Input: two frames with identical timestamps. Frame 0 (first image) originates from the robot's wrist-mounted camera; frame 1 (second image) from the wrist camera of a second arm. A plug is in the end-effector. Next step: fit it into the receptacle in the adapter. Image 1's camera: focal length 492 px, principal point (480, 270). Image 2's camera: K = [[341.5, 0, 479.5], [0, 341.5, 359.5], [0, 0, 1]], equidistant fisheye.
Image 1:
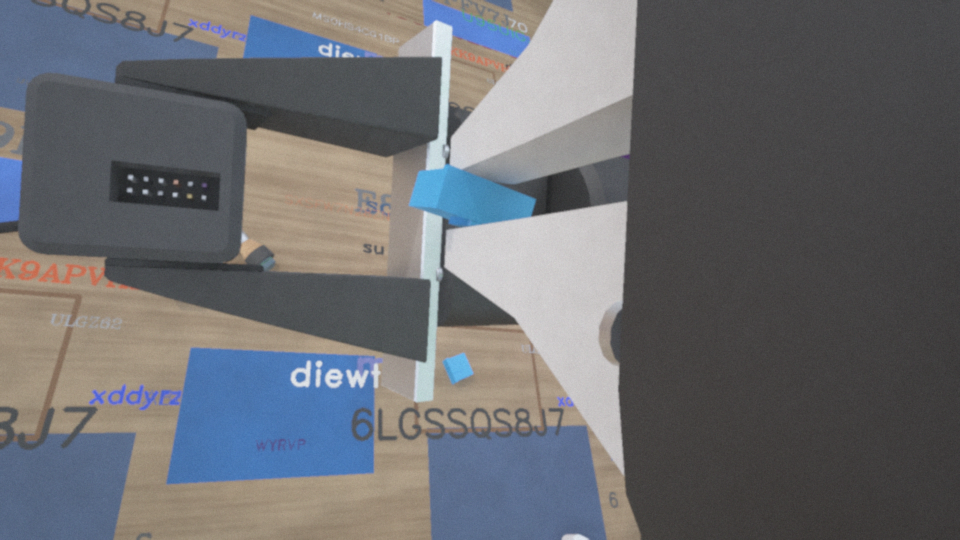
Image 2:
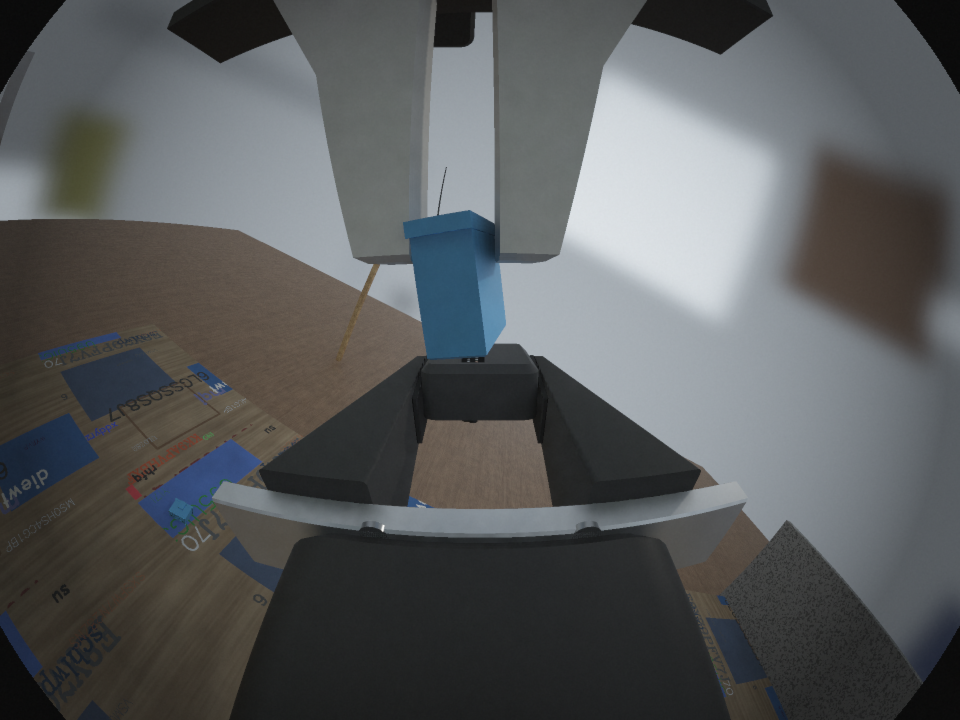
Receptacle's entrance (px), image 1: (166, 186)

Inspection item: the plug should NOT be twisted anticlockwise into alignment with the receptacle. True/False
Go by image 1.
False

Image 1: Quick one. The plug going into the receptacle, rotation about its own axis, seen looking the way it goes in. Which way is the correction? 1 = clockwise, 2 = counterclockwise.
2
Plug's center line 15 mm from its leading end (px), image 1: (483, 203)
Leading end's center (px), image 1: (451, 202)
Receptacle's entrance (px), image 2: (472, 355)
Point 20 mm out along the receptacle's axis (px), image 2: (472, 290)
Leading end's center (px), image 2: (473, 340)

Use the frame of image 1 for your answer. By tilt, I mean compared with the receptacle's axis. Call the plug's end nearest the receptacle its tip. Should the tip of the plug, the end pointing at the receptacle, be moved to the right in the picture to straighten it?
Yes

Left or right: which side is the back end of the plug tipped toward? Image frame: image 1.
Right
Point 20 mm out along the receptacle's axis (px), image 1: (147, 169)
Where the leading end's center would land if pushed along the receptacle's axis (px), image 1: (429, 208)

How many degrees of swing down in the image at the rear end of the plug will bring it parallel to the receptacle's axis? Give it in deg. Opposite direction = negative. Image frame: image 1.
-7.0
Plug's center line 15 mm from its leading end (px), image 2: (459, 237)

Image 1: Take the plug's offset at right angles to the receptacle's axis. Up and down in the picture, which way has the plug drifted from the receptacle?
Down

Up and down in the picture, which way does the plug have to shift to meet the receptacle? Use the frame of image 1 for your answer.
Up
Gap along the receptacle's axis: 14 mm
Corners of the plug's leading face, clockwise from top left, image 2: (427, 360), (463, 329), (506, 326), (487, 357)

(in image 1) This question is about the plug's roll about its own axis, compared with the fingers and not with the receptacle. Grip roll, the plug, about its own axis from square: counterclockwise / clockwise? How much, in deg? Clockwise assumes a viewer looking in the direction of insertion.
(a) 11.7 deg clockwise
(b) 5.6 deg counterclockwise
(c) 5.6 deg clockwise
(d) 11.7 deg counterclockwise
a
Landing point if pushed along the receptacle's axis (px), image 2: (473, 429)
